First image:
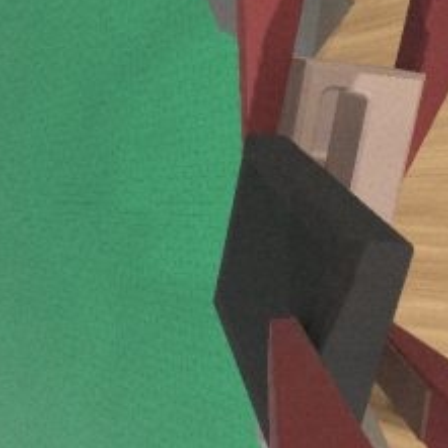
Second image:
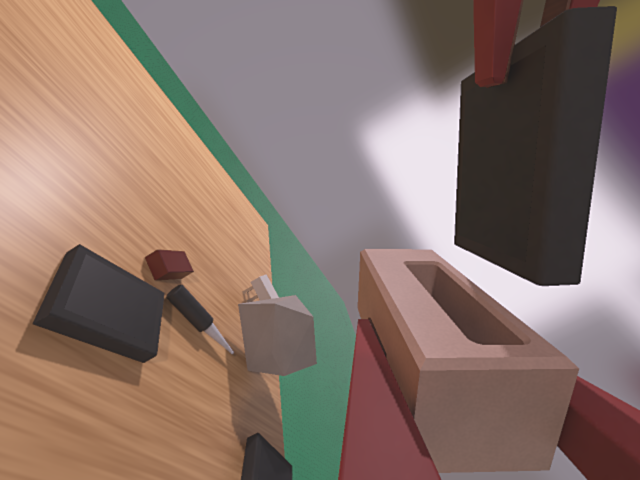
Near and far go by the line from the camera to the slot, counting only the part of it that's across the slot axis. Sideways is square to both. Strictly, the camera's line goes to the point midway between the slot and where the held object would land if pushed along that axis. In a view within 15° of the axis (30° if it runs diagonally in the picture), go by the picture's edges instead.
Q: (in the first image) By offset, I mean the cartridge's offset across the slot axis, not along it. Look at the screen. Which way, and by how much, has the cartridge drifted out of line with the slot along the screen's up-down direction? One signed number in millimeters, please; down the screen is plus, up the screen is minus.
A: +9.0 mm
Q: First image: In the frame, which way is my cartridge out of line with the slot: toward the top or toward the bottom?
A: bottom
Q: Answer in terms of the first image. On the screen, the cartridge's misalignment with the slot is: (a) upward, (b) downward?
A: (b) downward
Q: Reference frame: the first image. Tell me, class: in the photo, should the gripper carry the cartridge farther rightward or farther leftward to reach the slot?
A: It should carry it farther rightward.
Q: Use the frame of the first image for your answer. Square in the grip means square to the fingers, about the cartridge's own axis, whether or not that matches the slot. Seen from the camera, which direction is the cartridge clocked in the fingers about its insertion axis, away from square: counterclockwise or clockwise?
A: clockwise
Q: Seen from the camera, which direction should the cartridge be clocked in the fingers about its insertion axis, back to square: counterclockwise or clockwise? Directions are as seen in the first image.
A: counterclockwise
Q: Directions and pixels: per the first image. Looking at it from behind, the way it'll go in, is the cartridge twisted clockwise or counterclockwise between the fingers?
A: clockwise
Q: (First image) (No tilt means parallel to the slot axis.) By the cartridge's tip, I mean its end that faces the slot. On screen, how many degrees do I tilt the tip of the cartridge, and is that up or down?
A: 5°, down
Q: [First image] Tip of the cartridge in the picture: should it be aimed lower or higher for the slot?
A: lower
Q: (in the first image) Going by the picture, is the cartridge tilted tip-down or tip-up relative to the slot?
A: tip-up
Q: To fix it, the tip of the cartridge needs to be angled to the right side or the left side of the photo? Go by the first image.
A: It needs to be angled to the right side.
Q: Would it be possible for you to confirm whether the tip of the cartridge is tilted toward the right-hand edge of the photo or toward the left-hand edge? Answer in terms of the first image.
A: It is tilted toward the left-hand edge.
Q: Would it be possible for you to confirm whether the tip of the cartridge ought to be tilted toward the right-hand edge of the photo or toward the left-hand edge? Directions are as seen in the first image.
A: It ought to be tilted toward the right-hand edge.
